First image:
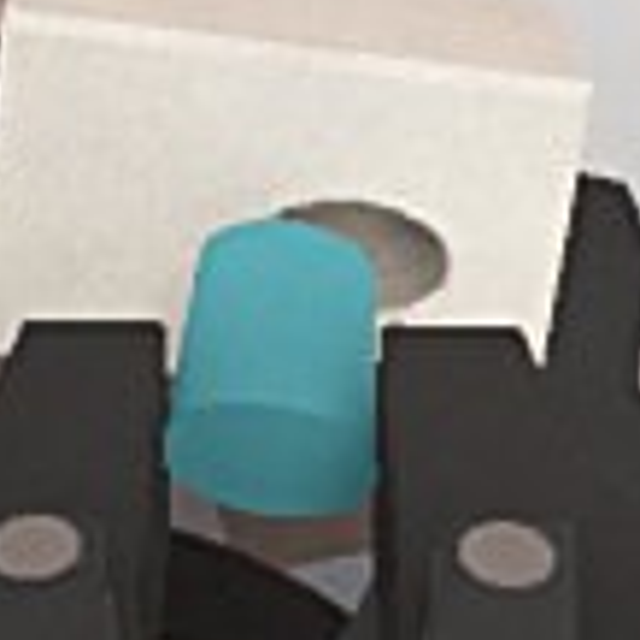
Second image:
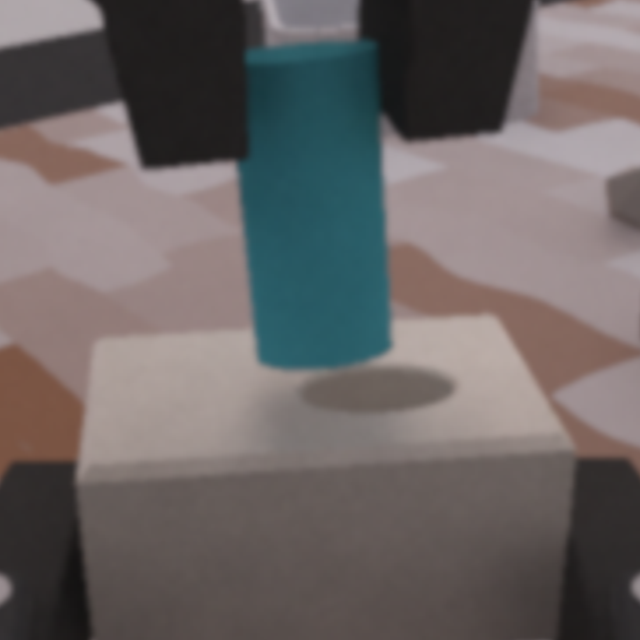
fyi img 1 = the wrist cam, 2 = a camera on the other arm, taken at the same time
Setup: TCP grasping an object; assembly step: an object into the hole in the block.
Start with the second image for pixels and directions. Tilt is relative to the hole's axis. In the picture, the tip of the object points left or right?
right
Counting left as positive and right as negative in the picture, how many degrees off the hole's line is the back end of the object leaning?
3.6°
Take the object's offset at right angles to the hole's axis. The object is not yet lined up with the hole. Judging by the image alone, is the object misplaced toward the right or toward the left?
Toward the left
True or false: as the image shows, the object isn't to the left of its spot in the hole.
False
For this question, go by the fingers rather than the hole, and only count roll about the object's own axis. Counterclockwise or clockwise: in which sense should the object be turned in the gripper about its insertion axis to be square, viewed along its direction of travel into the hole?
Counterclockwise
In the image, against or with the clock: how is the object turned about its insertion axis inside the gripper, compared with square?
with the clock
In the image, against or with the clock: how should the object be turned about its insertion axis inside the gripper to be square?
against the clock
